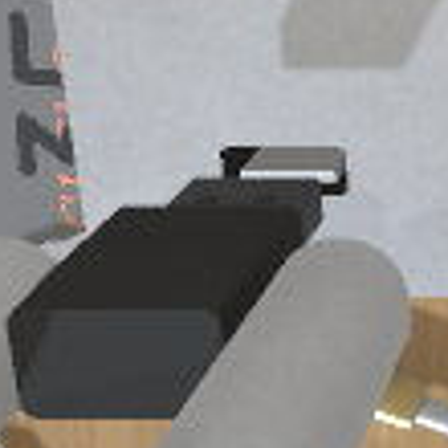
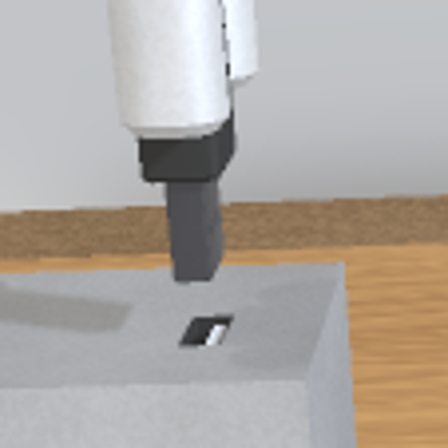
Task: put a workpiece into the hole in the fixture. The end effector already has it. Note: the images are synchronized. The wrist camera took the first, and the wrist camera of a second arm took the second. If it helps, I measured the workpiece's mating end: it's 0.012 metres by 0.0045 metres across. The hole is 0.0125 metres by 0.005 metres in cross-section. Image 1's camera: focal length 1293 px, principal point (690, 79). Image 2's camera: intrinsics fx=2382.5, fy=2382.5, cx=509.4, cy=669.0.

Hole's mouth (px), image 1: (284, 171)
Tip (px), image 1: (259, 198)
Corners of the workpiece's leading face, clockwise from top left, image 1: (193, 176), (320, 176), (324, 220), (198, 220)
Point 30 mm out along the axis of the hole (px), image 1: (169, 308)
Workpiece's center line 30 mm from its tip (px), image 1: (127, 355)
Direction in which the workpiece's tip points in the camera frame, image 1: [0.00, -0.29, 0.96]
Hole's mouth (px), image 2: (206, 330)
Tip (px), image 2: (199, 269)
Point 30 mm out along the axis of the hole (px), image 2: (182, 76)
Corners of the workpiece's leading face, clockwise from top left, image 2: (188, 257), (225, 255), (211, 282), (173, 283)
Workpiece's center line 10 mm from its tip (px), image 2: (191, 185)
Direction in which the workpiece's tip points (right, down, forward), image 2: [0.04, 0.91, 0.41]
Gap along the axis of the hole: 8 mm
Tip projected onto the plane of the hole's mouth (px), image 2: (205, 331)
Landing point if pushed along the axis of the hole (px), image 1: (282, 170)
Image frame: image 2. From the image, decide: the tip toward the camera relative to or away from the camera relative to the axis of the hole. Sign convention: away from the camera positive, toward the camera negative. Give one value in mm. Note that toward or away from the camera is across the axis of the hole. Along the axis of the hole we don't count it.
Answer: 0
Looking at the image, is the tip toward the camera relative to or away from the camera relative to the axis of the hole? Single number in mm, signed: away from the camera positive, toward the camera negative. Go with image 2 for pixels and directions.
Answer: 0
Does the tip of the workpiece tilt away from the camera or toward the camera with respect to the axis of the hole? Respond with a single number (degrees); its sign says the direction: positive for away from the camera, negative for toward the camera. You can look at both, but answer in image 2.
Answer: 0.0
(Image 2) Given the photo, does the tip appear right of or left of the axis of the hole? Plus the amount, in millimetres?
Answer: 0 mm
